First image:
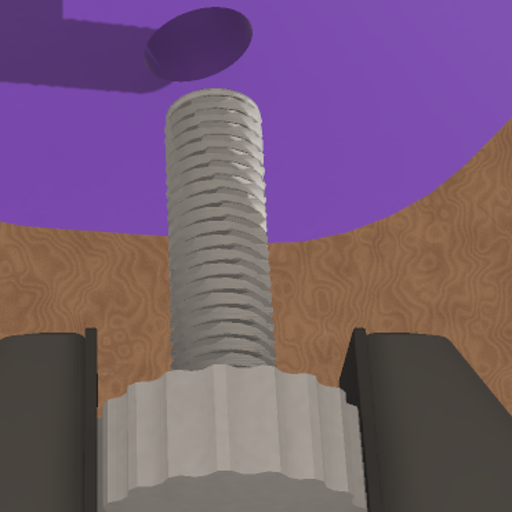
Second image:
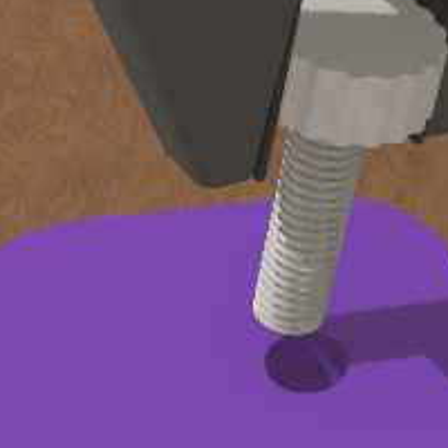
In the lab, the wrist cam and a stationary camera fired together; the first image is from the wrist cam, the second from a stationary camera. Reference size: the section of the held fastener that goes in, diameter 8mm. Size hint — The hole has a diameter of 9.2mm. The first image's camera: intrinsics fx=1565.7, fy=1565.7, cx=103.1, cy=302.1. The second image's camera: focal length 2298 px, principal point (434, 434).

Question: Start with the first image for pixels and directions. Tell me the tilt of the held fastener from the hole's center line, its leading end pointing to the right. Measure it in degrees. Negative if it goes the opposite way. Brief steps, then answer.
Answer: Leading end at (212, 115)
30 mm back along its center line: (227, 449)
If it were straight, that would be at (321, 440)
The difference has a component of 91.8 px to the left
At about 13.86 px/mm, that's 91.8 / 13.86 = 6.6 mm
Its rear end leans asin(6.6 / 30) = 13° that way, so its leading end points to the right
Final answer: 13

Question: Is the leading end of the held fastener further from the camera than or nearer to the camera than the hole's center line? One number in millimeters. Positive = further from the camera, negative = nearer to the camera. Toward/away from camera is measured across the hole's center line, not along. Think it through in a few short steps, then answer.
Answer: The first image: leading end at (212, 115), hole at (198, 45)
The second image: leading end at (287, 313), hole at (306, 362)
Let g be the gap along the axis, d the offset away from the first image's camera, and s the offset to the right in the first image
s ≈ -0.7 mm
In the first image it looks 5.7 mm out along the axis: 0.8 g + 0.6 d = 5.7
In the second image it looks -1.9 mm across the axis (right is positive): -0.74 d - 0.67 s = -1.9
Solving: g = 4.7 mm, d = 3.2 mm
Final answer: 3.2

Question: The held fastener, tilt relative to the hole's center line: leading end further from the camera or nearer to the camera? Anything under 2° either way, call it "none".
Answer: further

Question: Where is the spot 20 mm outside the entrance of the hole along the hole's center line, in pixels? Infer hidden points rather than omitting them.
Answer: (267, 248)

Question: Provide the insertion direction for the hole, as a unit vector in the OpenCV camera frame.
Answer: [-0.23, -0.84, 0.49]

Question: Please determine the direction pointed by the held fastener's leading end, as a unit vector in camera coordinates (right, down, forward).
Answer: [0.00, -0.86, 0.50]

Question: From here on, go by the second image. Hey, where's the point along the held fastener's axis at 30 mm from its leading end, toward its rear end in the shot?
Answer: (341, 75)

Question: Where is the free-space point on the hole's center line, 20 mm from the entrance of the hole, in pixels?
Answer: (304, 224)

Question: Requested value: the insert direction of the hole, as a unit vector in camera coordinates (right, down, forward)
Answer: [-0.03, 0.67, 0.74]

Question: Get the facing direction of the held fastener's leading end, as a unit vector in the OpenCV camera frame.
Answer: [-0.21, 0.75, 0.63]

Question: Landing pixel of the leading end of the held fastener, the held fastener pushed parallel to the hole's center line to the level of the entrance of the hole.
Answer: (288, 344)

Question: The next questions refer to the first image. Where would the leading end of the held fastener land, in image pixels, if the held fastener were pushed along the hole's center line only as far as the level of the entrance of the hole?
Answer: (197, 70)

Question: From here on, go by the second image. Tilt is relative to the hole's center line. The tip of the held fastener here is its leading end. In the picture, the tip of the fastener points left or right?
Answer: left

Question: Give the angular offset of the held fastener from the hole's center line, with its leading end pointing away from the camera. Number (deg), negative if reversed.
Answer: -7

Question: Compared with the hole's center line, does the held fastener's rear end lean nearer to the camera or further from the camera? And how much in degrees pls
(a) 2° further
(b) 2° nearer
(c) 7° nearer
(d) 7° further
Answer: d
